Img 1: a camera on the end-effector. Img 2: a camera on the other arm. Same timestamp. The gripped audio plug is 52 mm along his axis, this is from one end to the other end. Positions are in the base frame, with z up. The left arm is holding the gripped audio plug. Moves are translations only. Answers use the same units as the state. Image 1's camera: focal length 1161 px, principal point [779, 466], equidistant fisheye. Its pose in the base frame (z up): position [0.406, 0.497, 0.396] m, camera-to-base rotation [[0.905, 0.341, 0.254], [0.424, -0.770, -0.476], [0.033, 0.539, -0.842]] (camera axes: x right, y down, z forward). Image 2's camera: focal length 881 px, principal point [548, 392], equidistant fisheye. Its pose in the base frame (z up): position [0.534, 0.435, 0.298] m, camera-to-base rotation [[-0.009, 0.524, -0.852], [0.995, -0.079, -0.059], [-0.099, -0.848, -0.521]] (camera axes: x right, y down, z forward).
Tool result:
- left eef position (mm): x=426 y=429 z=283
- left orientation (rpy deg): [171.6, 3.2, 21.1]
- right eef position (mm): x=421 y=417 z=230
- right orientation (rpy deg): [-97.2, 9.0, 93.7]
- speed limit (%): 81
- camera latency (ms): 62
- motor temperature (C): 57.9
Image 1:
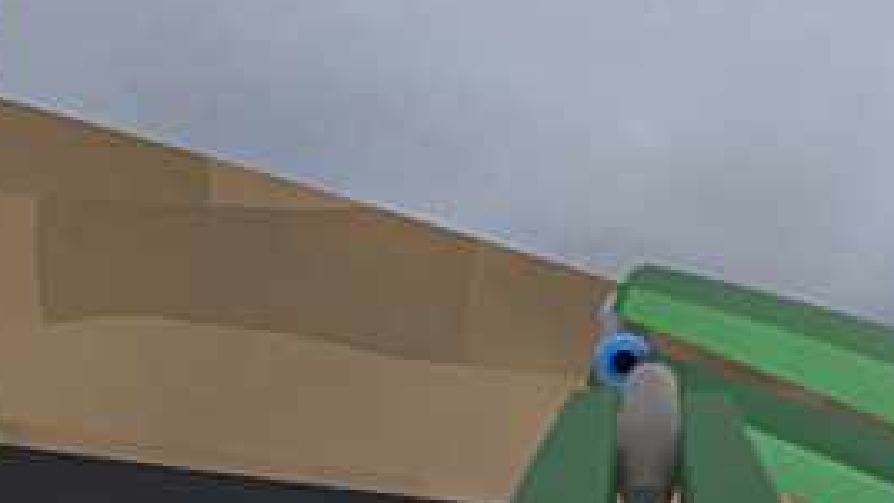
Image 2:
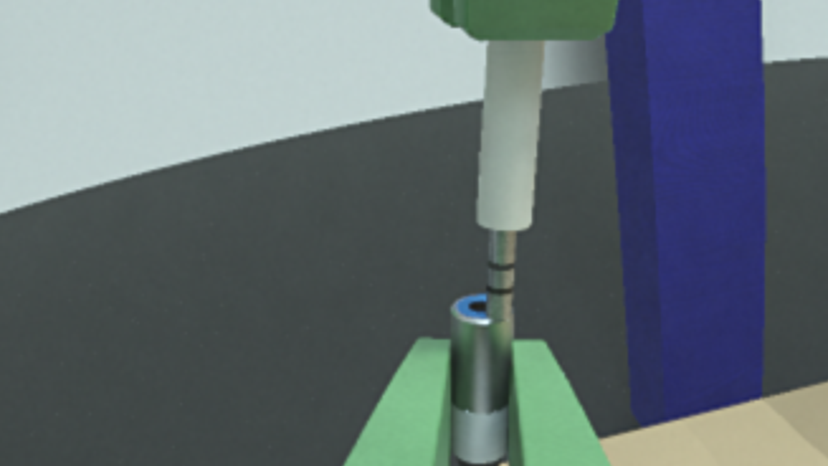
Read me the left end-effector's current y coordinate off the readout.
429 mm

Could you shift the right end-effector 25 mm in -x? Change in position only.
x=-25 y=0 z=0

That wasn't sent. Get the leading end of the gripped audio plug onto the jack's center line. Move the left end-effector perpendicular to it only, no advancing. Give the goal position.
x=422 y=427 z=283
